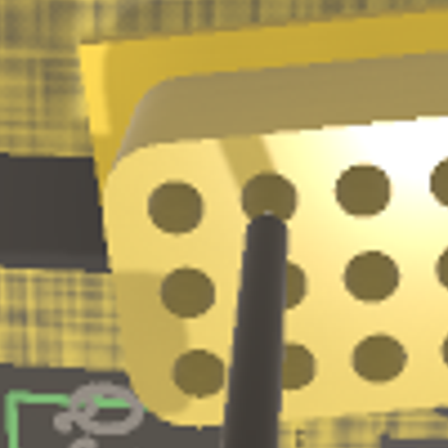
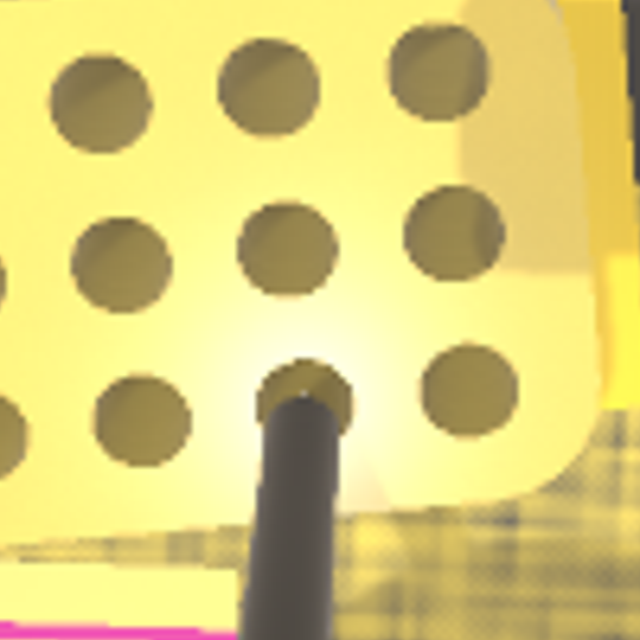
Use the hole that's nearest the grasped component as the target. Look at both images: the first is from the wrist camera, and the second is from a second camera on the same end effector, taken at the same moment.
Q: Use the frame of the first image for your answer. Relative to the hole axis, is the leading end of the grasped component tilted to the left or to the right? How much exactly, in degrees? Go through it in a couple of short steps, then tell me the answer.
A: Leading end at (268, 213)
50 mm back along its center line: (258, 338)
If it were straight, that would be at (258, 338)
The difference has a component of 0.0 px to the left
At about 6.88 px/mm, that's 0.0 / 6.88 = 0.0 mm
Its rear end leans asin(0.0 / 50) = 0° that way
So: 0°
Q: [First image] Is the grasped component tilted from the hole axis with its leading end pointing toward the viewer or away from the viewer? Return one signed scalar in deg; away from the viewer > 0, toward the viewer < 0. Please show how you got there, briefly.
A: Leading end at (268, 213)
50 mm back along its center line: (258, 338)
If it were straight, that would be at (258, 338)
The difference has a component of 0.0 px away from the viewer
At about 6.12 px/mm, that's 0.0 / 6.12 = 0.0 mm
Its rear end leans asin(0.0 / 50) = 0° that way
So: 0
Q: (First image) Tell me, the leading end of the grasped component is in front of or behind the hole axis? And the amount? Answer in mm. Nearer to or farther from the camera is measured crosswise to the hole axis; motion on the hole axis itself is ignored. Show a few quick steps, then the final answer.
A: The first image: leading end at (268, 213), hole at (269, 199)
The second image: leading end at (305, 396), hole at (305, 406)
Let g be the gap along the axis, d the offset away from the first image's camera, and s the offset to the right in the first image
s ≈ 0.1 mm
In the first image it looks 2.5 mm out along the axis: 0.36 g + 0.93 d = 2.5
In the second image it looks -1.0 mm out along the axis: 0.36 g - 0.93 d = -1.0
Solving: g = 2.1 mm, d = 1.9 mm
So: 1.9 mm behind
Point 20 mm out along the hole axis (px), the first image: (265, 242)
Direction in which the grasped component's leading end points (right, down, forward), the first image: [0.00, -0.25, 0.97]
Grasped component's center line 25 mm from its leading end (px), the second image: (297, 493)
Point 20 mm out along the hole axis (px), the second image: (298, 482)
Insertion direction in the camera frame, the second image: [0.00, -0.25, 0.97]
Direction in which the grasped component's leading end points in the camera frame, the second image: [0.00, -0.25, 0.97]
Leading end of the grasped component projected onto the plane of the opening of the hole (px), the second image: (306, 389)
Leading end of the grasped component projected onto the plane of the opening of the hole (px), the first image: (268, 209)
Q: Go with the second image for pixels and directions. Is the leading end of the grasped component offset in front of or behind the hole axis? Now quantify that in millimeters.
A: 1.9 mm in front
